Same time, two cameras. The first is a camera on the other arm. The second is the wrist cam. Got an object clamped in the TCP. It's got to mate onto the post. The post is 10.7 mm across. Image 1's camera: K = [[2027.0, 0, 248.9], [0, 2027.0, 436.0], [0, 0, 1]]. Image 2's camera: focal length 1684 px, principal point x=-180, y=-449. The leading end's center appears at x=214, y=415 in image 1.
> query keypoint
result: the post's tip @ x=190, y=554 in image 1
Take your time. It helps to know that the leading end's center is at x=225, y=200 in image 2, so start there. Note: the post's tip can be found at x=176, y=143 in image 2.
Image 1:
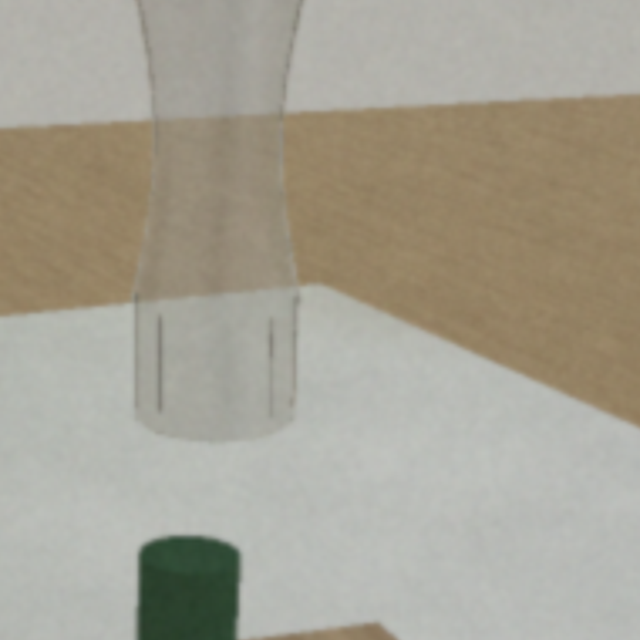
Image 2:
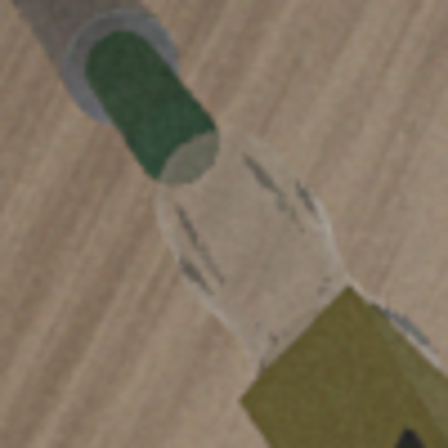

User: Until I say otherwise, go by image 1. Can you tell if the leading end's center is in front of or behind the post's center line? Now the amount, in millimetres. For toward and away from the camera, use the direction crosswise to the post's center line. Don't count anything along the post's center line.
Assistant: Behind, 0.5 mm

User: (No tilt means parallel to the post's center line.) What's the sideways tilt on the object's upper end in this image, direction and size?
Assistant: Left, 2°

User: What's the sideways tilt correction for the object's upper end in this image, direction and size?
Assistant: Right, 2°

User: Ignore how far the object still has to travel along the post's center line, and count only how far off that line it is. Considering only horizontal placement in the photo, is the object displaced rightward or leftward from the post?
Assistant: It's displaced rightward.

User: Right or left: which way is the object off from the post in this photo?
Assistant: It's off to the right.

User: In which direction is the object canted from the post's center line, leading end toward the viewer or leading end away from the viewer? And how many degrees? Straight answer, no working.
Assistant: Away, 2°

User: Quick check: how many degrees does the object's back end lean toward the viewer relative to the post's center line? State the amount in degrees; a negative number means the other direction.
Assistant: 2
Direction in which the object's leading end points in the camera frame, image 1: [-0.02, 0.94, 0.35]
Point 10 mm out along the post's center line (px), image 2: x=199, y=173
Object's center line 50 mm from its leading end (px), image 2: x=372, y=430
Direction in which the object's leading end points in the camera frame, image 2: [-0.01, 0.00, 1.00]
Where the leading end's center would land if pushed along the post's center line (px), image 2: x=190, y=152
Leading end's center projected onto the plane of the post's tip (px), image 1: x=209, y=553
